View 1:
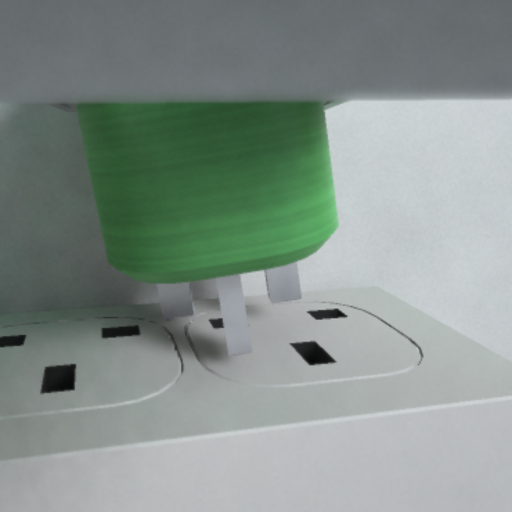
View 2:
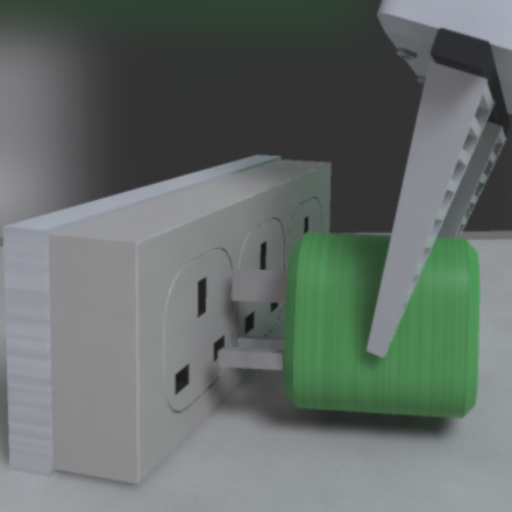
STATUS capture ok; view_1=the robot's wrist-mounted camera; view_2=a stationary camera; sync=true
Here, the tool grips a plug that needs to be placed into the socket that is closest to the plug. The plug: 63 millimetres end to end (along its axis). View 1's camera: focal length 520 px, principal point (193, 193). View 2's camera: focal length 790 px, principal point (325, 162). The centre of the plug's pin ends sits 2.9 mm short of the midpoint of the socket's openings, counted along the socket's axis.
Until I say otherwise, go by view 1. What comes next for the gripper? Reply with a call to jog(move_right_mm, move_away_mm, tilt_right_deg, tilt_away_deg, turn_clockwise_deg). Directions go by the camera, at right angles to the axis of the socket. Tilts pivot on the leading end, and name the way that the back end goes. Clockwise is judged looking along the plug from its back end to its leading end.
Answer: jog(11.5, 4.1, 9, 4, -12)
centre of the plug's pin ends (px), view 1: (235, 326)
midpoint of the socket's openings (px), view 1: (296, 336)
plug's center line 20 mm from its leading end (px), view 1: (218, 224)
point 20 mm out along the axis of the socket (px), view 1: (298, 234)
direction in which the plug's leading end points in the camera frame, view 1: [0.17, 0.97, 0.17]
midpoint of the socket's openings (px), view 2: (201, 326)
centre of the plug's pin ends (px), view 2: (231, 313)
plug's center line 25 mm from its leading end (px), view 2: (325, 317)
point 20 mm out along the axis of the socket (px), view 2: (277, 335)
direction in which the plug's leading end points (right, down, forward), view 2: [-0.99, -0.03, 0.11]
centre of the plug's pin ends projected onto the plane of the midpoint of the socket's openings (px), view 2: (221, 312)
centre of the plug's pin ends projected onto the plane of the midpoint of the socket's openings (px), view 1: (235, 341)
